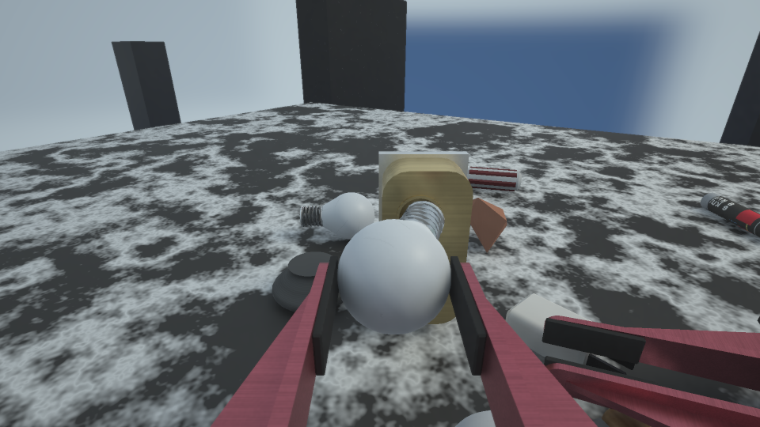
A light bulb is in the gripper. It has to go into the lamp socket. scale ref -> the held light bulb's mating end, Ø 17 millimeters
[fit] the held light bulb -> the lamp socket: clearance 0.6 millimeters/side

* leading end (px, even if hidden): x=425, y=218
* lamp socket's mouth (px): x=419, y=217
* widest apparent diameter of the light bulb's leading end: 38 px
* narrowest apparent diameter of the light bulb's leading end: 32 px
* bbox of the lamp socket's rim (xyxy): [399, 198, 439, 235]
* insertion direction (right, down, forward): [0.00, -0.40, 0.92]
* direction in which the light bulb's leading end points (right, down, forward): [0.36, -0.47, 0.81]
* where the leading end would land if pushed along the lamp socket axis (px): x=421, y=204
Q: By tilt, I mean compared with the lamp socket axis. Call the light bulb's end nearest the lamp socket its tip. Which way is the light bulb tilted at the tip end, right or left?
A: Right
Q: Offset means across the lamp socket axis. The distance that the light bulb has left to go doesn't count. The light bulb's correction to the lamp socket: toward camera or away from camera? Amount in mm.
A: Away from camera, 6.0 mm.
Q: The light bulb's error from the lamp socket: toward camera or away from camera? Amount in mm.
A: Toward camera, 6.0 mm.
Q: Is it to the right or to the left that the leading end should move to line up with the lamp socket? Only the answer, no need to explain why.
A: left
